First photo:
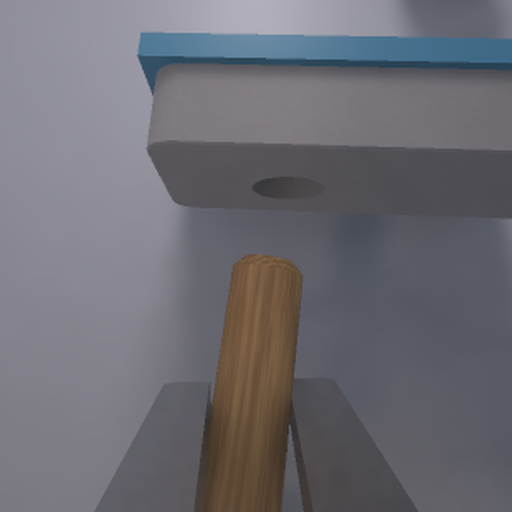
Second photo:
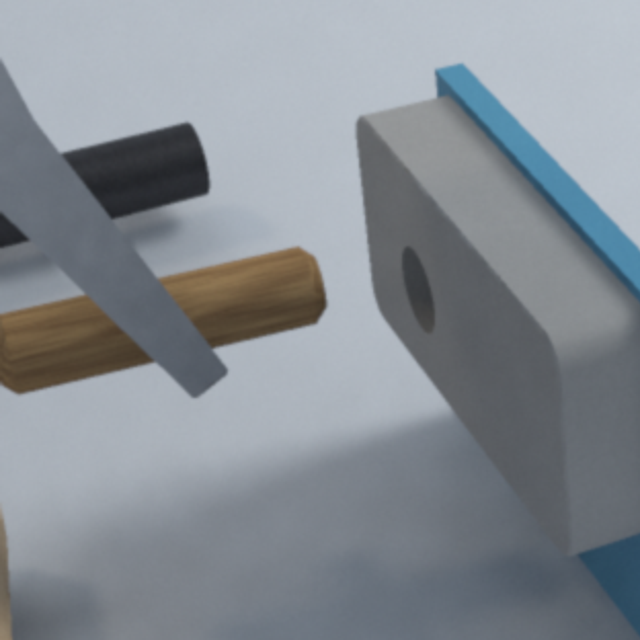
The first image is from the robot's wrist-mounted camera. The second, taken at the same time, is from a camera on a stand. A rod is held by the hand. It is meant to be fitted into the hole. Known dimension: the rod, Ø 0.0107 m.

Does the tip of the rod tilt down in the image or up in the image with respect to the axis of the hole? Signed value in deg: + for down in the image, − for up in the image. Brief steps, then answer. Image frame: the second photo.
Tip at (320, 282)
30 mm back along its center line: (88, 336)
If it were straight, that would be at (92, 342)
The difference has a component of 7.2 px up in the image
At about 7.77 px/mm, that's 7.2 / 7.77 = 0.9 mm
Its rear end leans asin(0.9 / 30) = 2° that way, so its tip points down in the image
So: 2
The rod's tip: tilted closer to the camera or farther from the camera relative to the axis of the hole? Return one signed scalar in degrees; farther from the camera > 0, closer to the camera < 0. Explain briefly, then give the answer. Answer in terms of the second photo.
If it were straight, the rod would be seen about 77° from end-on
It's seen about 83° from end-on
Its rear end leans 83 - 77 = 6° farther from the camera, so its tip points closer to the camera
So: -6
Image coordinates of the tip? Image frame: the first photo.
(269, 259)
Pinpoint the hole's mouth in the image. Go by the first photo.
(288, 188)
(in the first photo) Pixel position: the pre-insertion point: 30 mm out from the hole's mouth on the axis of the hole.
(288, 392)
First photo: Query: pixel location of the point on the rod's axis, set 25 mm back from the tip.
(245, 453)
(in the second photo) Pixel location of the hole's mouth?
(418, 290)
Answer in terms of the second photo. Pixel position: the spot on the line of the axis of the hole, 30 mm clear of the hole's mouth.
(198, 349)
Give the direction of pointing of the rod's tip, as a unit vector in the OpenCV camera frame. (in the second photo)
[0.91, -0.21, 0.36]
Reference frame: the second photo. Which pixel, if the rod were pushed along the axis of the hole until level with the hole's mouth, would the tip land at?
(408, 258)
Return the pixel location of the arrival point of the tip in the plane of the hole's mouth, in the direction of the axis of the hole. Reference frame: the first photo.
(270, 182)
